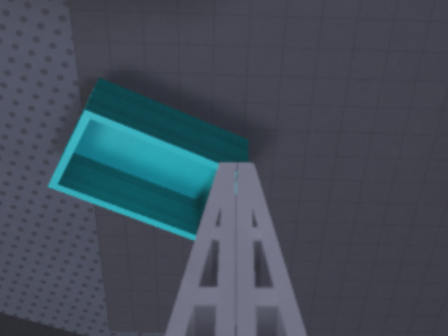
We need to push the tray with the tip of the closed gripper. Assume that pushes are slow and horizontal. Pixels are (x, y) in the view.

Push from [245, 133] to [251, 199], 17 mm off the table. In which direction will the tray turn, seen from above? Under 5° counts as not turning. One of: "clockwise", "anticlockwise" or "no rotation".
clockwise
